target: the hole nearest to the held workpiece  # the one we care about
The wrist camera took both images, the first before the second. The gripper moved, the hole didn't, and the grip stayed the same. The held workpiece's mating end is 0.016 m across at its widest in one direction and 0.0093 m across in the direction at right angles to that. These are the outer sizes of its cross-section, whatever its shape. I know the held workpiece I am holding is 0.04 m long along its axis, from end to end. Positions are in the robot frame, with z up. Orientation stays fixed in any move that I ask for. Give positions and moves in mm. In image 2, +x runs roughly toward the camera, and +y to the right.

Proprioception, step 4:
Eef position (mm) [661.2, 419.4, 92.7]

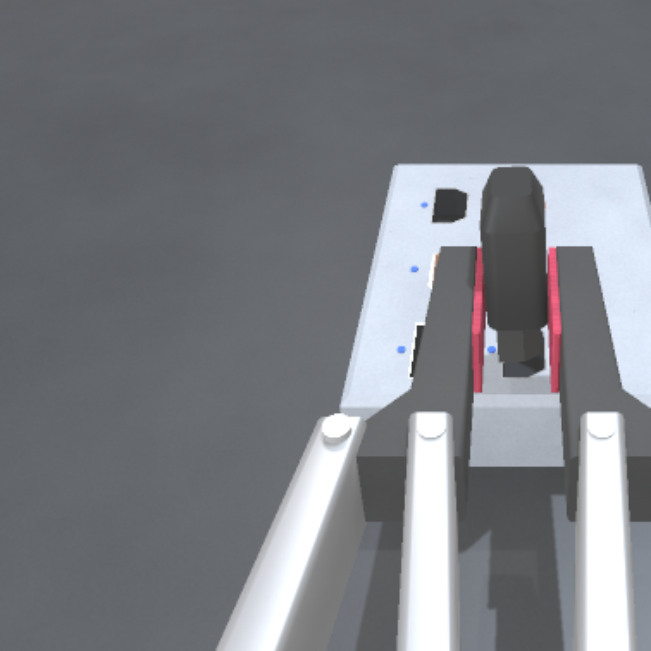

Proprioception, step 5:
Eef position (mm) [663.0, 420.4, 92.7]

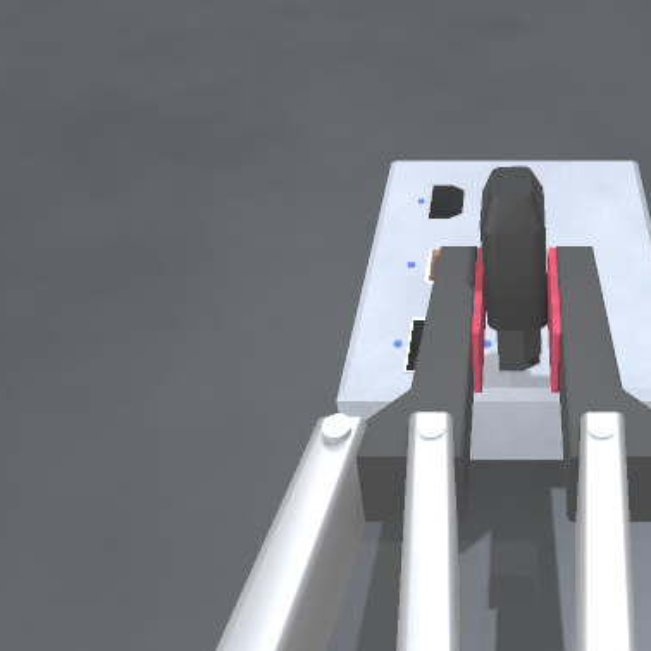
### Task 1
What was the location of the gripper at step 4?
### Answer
[661.2, 419.4, 92.7]
